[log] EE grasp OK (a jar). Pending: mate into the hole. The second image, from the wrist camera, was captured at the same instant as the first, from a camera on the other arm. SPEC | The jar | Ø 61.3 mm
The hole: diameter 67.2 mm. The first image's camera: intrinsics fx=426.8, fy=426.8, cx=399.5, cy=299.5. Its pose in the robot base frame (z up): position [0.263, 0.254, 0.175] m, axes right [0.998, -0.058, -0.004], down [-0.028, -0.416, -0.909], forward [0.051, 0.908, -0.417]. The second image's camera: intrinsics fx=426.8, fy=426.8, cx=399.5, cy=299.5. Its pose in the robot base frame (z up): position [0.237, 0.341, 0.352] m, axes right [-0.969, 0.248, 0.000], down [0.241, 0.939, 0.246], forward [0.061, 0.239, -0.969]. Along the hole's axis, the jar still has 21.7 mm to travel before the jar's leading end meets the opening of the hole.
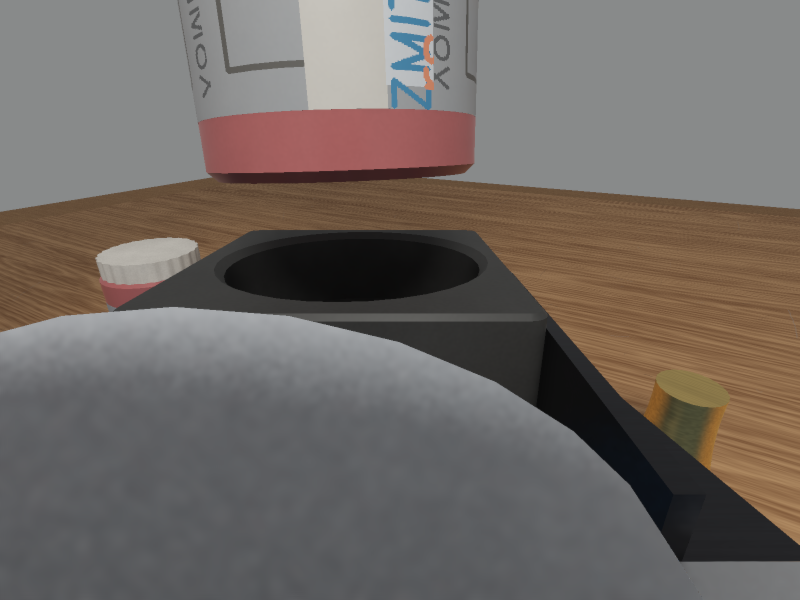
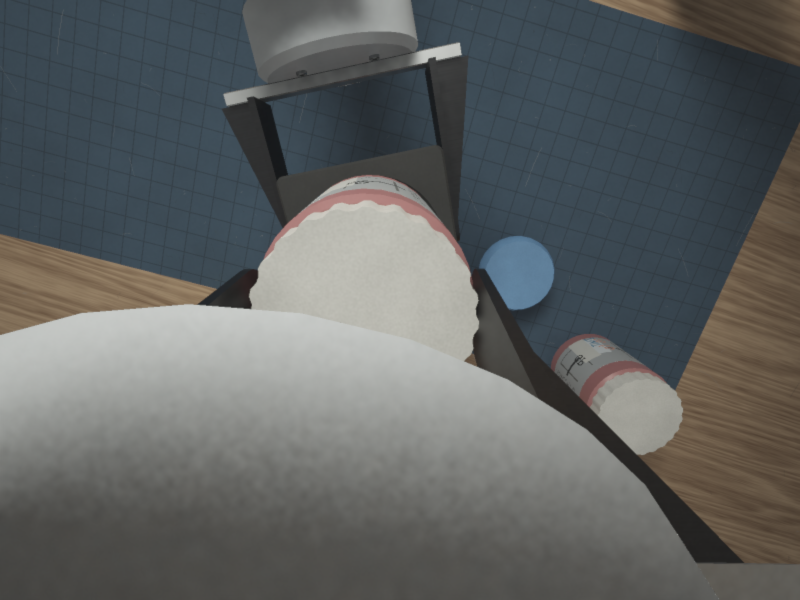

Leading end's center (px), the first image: (345, 175)
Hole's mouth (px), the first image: (354, 256)
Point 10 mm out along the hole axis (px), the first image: (353, 220)
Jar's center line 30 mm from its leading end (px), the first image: (335, 33)
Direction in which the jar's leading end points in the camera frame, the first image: [0.03, 0.95, 0.32]
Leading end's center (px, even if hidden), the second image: (371, 245)
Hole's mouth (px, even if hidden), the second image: (374, 248)
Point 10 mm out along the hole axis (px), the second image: (373, 253)
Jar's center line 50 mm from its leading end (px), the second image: (368, 277)
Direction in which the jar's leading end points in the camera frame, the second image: [-0.05, -0.34, 0.94]
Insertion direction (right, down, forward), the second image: [-0.01, -0.32, 0.95]
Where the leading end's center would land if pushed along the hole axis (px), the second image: (373, 236)
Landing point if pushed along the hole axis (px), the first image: (348, 262)
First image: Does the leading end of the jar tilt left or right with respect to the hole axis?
Right
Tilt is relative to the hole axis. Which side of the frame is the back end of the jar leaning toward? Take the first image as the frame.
Left
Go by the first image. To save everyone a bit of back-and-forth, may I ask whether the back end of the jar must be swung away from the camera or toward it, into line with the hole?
Toward
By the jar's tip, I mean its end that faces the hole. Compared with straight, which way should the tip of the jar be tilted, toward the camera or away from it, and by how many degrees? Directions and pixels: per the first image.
Away from the camera, 2°
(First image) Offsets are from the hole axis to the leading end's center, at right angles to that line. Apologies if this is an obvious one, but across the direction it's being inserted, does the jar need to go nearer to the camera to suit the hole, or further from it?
further
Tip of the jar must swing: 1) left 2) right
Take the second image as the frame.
2
